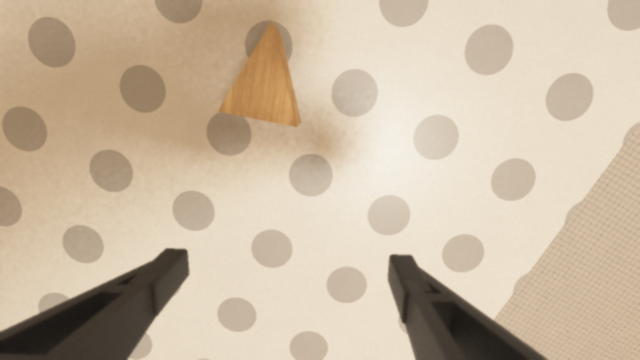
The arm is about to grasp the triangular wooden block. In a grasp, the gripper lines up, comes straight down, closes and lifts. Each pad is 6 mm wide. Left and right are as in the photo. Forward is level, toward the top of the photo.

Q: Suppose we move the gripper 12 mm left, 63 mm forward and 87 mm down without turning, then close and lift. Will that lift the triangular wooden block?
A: Yes.

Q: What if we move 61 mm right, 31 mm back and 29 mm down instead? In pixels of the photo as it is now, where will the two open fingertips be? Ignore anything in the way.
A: [375, 301] and [524, 305]

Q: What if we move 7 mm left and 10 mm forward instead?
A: [162, 230] and [365, 235]

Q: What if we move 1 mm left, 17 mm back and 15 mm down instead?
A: [207, 285] and [375, 290]

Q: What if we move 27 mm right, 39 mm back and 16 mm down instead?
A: [286, 339] and [447, 344]
